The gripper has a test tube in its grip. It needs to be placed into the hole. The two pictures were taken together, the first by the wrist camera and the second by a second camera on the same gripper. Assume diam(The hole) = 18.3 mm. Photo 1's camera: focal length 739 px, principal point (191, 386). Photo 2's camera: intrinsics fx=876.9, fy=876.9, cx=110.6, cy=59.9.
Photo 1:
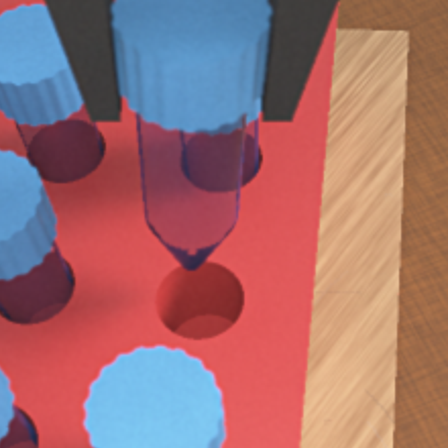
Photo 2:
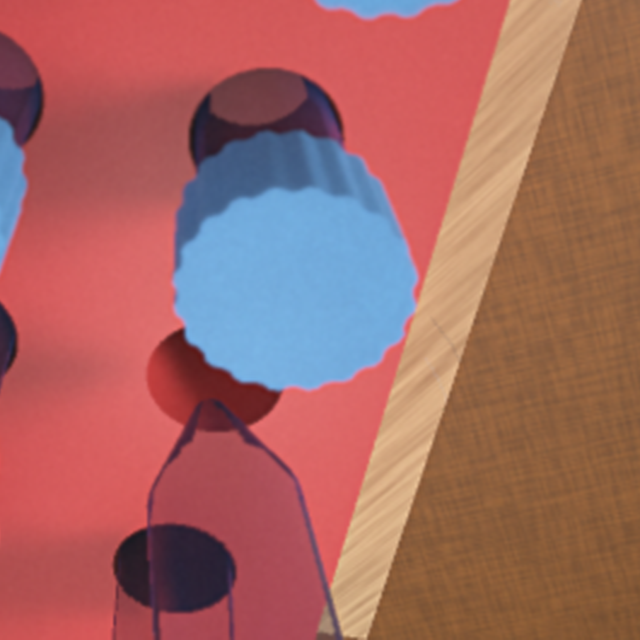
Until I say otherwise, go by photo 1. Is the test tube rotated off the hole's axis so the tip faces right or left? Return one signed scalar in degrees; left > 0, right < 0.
5
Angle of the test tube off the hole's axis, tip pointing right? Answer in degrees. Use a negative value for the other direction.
-5
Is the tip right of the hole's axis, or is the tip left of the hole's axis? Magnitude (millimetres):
Left, 0.5 mm
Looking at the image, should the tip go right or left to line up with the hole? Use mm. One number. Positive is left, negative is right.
-0.5
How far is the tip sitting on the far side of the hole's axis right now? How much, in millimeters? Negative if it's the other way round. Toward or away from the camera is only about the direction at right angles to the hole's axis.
3.0
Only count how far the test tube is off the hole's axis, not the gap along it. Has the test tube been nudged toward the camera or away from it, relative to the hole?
Away from it
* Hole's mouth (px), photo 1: (199, 299)
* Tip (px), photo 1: (191, 262)
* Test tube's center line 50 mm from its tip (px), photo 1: (191, 35)
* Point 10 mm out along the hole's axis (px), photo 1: (195, 273)
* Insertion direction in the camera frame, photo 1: [0.08, 0.38, 0.92]
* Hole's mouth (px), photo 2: (214, 378)
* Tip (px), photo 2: (210, 413)
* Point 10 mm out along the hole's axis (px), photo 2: (217, 435)
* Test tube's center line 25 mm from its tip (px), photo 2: (238, 592)
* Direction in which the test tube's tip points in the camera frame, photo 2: [0.00, -0.29, 0.96]
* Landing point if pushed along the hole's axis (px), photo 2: (208, 360)
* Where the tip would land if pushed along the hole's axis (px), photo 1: (195, 287)
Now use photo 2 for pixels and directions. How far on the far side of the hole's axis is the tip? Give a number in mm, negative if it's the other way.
-2.9
